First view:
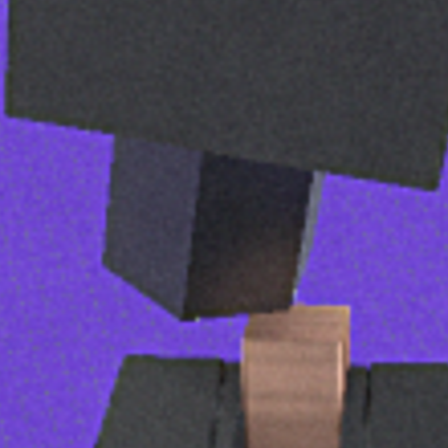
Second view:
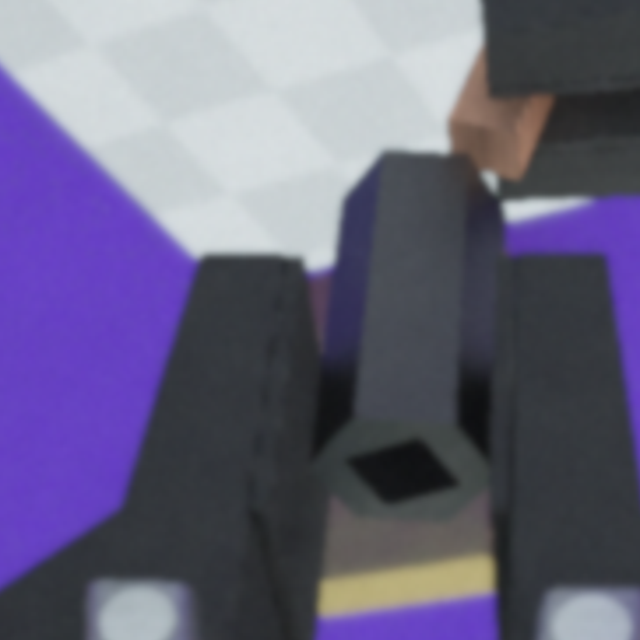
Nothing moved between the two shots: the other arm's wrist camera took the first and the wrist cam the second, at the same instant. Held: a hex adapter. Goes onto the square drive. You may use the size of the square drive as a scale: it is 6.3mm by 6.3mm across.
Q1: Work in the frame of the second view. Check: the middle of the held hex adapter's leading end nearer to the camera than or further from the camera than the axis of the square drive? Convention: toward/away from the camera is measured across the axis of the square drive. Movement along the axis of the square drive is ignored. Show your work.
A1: The second view: leading end at (423, 201), square drive at (483, 149)
The first view: leading end at (208, 258), square drive at (297, 322)
Let g be the gap along the axis, d the offset away from the second view's camera, and s the offset to the right in the second view
s ≈ -2.9 mm
In the second view it looks 6.2 mm out along the axis: 0.82 g + 0.58 d + 0.01 s = 6.2
In the first view it looks -5.7 mm across the axis (right is positive): -0.91 d - 0.41 s = -5.7
Solving: g = 2.2 mm, d = 7.6 mm
Answer: further
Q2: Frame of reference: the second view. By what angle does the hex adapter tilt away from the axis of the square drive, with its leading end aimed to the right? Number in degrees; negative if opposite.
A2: -13
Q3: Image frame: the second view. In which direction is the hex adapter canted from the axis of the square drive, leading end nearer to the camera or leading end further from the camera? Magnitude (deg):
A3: 15° further
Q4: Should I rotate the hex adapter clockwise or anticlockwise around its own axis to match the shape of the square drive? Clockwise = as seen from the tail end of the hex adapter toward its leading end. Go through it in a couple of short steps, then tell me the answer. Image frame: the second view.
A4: Across its leading end, its midline runs from (361, 223) to (488, 178)
Matched to the square drive, that would run from (352, 201) to (495, 201)
So it's rolled about 25° anticlockwise
Answer: clockwise
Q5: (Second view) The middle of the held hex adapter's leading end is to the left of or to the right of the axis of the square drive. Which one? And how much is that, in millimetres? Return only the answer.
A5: 2.9 mm left
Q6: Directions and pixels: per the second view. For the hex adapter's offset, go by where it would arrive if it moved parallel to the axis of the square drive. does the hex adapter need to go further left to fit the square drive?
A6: no
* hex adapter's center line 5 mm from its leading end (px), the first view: (216, 196)
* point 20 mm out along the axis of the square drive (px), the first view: (295, 8)
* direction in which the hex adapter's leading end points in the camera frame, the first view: [-0.19, 0.76, 0.62]
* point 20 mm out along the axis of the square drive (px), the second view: (400, 342)
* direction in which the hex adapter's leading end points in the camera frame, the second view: [0.00, -0.70, 0.71]
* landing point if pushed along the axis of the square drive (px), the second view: (432, 181)
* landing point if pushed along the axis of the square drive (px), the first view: (209, 291)
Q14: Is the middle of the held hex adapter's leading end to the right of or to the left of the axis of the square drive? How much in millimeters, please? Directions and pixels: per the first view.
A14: 5.6 mm left
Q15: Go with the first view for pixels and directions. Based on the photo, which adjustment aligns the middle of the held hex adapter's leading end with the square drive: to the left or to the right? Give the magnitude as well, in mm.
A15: 5.6 mm right
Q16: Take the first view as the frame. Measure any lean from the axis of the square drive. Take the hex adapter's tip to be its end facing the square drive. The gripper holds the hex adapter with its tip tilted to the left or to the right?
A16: The tip is tilted to the left.
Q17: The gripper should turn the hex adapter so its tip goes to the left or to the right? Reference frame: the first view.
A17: So the tip goes to the right.
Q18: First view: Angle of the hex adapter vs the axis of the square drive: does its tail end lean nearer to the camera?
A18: yes
